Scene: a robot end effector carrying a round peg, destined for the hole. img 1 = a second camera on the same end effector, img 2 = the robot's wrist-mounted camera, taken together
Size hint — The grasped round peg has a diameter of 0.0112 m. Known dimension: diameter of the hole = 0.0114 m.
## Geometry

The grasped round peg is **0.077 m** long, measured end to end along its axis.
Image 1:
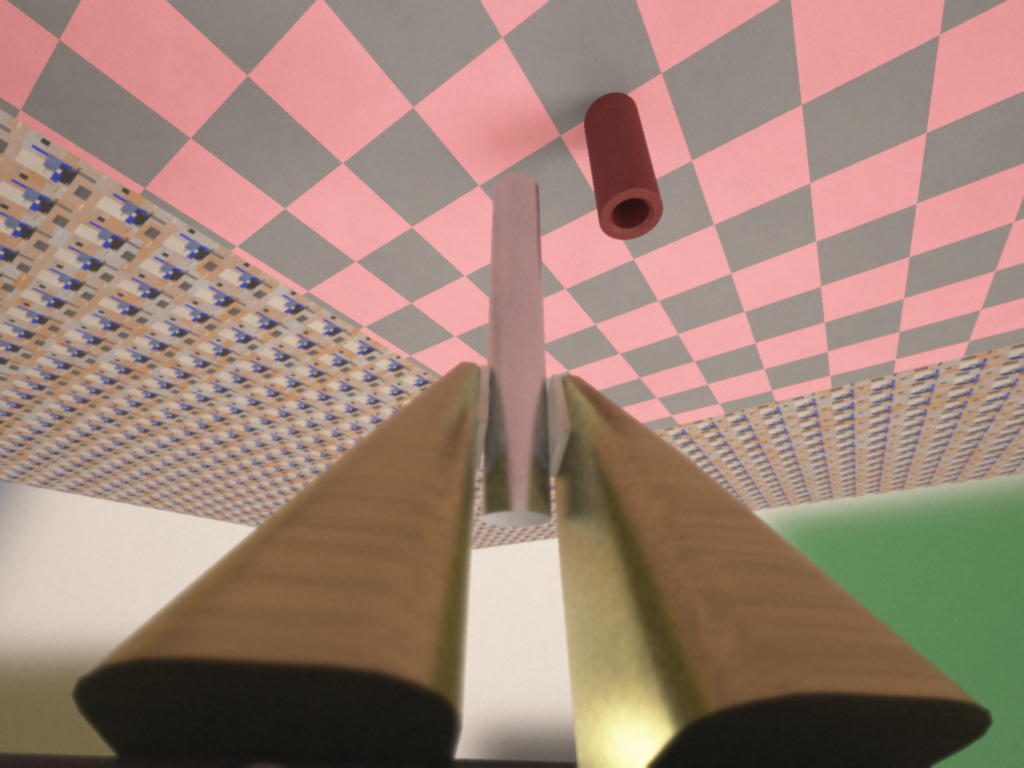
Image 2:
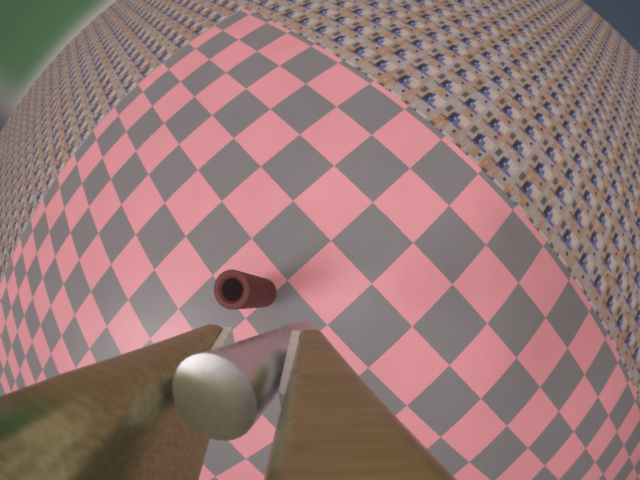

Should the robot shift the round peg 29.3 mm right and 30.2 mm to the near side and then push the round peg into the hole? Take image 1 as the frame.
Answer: No. That move goes the wrong way. Move the round peg 29.3 mm right and 30.2 mm to the far side. Then slide it straight in.
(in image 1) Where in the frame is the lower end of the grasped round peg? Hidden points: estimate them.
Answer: (516, 193)
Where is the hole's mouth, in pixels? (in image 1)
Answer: (630, 216)
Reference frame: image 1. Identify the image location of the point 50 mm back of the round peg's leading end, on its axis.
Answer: (516, 371)
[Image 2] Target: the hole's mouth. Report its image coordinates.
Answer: (230, 289)
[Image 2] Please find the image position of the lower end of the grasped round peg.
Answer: (304, 333)
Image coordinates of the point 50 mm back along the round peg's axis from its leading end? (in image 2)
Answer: (270, 358)
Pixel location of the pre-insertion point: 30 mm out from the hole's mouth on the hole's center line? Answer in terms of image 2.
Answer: (199, 285)
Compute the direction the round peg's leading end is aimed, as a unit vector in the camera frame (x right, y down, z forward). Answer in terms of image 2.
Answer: [0.05, 0.23, 0.97]
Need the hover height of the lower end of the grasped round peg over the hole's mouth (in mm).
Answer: 18.1 mm
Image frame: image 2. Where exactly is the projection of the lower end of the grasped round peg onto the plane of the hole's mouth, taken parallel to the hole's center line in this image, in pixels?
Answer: (310, 328)
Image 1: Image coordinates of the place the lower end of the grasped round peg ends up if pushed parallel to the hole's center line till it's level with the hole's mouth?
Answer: (515, 147)
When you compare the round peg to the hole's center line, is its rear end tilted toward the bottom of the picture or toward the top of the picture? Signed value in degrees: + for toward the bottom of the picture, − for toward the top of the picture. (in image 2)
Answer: -1
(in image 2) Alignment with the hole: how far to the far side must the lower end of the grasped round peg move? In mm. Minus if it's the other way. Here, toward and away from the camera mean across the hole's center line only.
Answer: 35.8
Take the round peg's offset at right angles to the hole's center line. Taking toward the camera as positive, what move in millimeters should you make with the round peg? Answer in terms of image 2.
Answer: -35.8 mm
